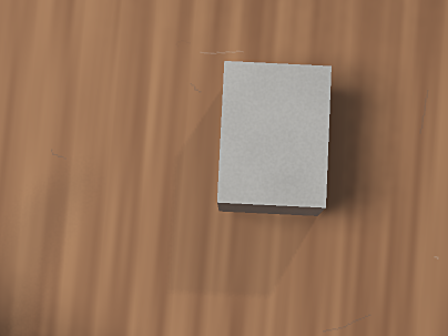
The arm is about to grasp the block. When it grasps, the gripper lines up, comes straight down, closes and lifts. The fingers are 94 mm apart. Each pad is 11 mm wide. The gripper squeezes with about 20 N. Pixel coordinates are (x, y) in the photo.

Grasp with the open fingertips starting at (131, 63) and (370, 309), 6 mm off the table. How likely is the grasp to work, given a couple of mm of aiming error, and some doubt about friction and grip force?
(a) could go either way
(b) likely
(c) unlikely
a
